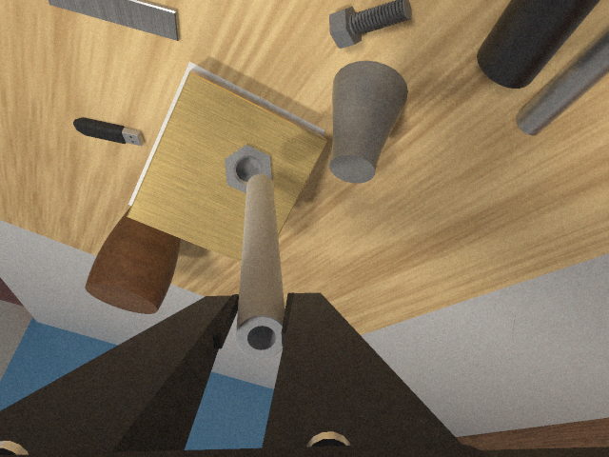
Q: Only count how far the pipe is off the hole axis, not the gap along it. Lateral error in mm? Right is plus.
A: 4.0 mm
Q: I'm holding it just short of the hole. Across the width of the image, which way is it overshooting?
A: To the right.
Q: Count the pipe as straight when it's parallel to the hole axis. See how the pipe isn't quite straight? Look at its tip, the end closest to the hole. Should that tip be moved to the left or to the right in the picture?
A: Left
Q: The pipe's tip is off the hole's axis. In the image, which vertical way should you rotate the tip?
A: Down
